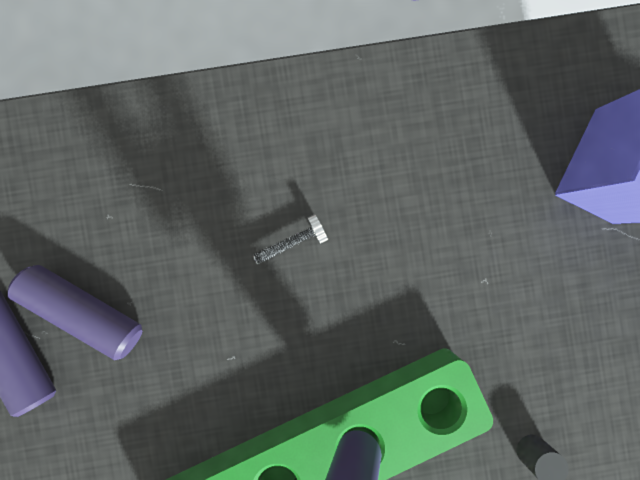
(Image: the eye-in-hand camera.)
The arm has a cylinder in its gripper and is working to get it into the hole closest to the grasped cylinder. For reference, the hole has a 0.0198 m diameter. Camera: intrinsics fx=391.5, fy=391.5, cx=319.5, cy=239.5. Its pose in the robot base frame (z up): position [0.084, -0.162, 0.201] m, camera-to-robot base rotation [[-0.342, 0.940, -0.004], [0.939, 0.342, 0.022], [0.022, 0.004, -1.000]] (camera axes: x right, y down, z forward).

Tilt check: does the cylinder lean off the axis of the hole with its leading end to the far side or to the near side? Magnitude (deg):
far side, 4°
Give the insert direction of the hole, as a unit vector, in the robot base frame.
[0.00, 0.00, -1.00]
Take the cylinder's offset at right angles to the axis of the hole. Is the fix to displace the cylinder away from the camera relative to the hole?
Yes
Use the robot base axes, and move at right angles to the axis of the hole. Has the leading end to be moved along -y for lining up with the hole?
no
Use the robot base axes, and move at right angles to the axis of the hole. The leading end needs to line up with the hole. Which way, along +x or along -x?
+x
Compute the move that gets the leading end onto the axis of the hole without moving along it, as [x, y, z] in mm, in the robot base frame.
[3.8, 2.9, 0.0]
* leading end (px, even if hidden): [359, 450]
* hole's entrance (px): [360, 449]
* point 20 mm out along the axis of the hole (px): [366, 475]
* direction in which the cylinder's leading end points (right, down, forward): [0.23, 0.00, 0.97]
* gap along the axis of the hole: 9.2 mm
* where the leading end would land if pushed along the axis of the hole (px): [357, 439]
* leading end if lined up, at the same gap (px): [362, 460]
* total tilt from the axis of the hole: 15°
